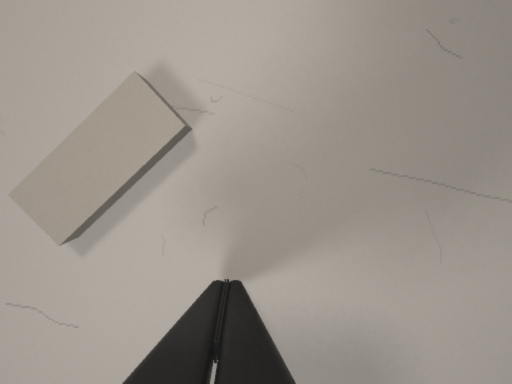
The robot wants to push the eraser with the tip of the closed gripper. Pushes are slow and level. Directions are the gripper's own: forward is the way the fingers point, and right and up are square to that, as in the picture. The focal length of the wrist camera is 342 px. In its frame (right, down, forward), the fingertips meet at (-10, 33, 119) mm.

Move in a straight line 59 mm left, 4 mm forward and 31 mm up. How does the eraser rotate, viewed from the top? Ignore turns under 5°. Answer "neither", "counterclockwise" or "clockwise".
clockwise
